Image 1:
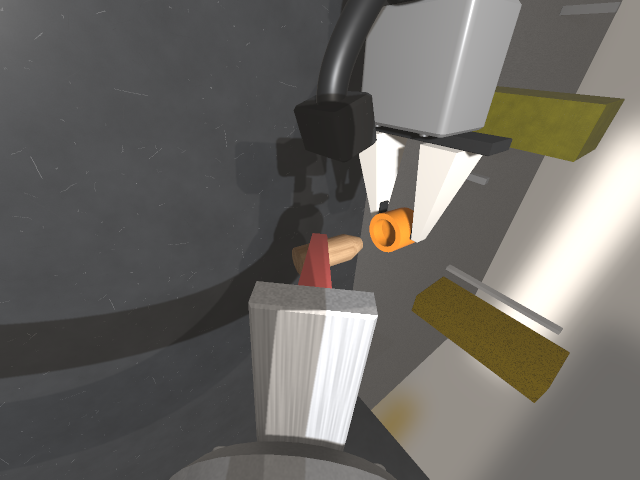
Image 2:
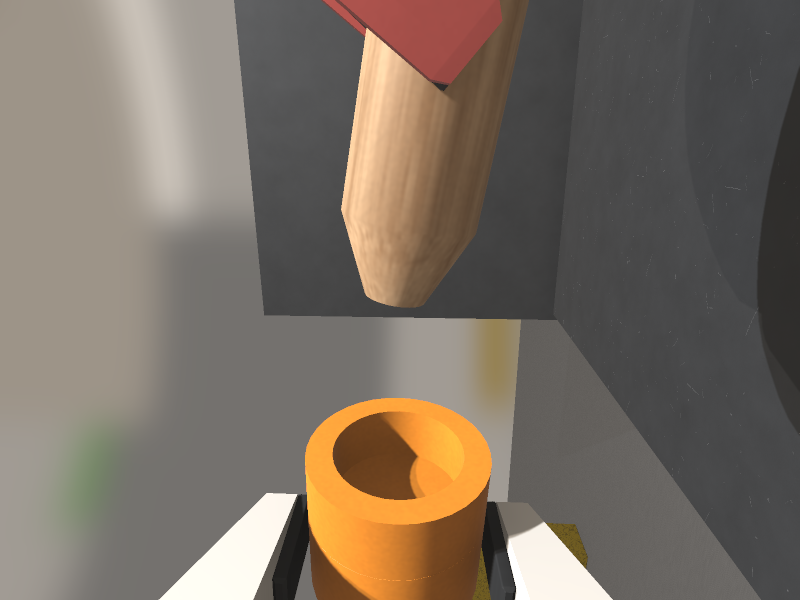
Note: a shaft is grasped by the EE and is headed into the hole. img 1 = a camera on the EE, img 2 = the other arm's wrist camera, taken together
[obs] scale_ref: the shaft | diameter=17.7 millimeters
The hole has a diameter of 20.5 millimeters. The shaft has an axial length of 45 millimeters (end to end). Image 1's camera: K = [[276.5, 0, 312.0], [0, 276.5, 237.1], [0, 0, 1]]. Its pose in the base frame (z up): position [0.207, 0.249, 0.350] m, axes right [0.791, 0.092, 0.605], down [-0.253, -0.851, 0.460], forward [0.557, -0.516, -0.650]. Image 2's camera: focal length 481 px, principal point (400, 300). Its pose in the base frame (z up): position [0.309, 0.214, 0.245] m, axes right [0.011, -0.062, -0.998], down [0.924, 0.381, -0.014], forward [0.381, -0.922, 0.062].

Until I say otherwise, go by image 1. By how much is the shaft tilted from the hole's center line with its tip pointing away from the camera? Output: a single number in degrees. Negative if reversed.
-9.5
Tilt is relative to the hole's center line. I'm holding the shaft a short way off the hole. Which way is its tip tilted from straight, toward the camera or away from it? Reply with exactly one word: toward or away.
toward
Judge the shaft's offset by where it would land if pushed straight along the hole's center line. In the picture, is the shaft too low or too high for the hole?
It's too low in the picture.
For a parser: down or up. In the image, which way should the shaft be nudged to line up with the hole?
up
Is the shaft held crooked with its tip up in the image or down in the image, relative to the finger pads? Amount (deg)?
4.8° up
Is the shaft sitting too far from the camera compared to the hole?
No
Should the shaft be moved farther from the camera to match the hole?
Yes
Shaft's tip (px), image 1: (359, 242)
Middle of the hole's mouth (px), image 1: (384, 233)
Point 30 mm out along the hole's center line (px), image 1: (353, 243)
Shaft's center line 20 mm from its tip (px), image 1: (333, 250)
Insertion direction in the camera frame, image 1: [0.82, -0.24, 0.53]
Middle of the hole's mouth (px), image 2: (398, 450)
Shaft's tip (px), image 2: (394, 296)
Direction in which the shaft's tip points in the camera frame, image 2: [-0.18, 0.94, 0.30]
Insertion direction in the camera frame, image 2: [-0.03, 0.93, 0.38]
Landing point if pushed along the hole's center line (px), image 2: (390, 448)
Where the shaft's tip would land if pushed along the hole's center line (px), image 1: (385, 234)
